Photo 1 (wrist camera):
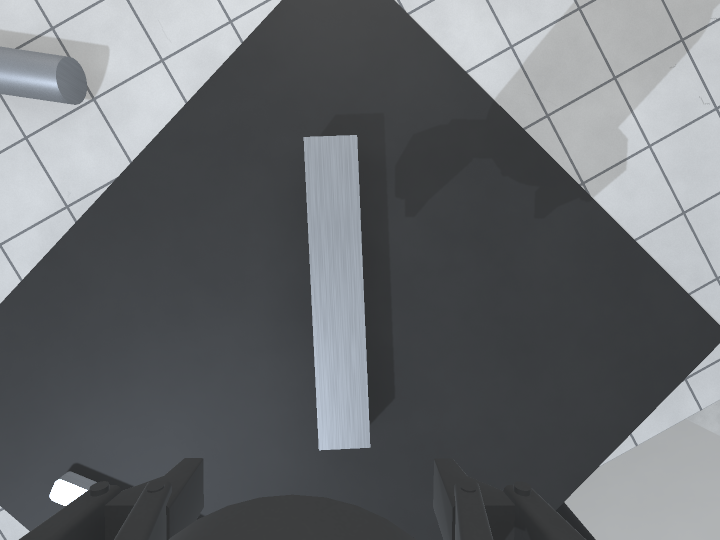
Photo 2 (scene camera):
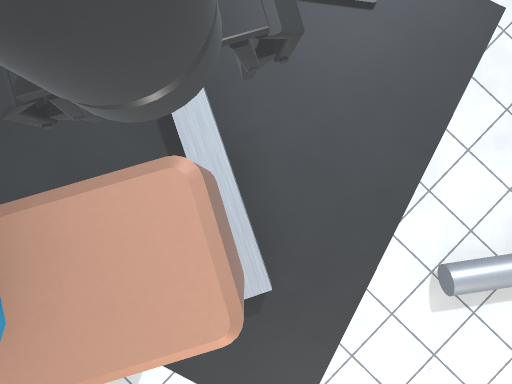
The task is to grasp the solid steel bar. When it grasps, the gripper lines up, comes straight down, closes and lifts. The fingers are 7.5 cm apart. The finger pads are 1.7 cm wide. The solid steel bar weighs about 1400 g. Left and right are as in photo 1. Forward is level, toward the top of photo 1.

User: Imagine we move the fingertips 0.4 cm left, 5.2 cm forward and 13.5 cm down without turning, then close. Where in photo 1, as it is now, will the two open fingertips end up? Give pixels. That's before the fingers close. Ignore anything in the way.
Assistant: (273, 287) and (387, 288)

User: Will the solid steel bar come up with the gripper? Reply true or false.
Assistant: true

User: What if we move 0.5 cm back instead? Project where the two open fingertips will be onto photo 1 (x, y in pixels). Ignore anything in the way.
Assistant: (203, 496) and (433, 496)

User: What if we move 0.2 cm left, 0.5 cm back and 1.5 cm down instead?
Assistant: (213, 471) and (418, 471)

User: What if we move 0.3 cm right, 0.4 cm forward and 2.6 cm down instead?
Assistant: (235, 434) and (426, 434)

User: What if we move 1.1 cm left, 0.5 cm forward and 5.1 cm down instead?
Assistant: (222, 406) and (387, 406)

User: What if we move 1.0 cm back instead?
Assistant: (204, 513) and (433, 512)

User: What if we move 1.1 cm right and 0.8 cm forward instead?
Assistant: (236, 458) and (466, 459)

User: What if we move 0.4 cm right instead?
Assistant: (216, 483) and (445, 483)
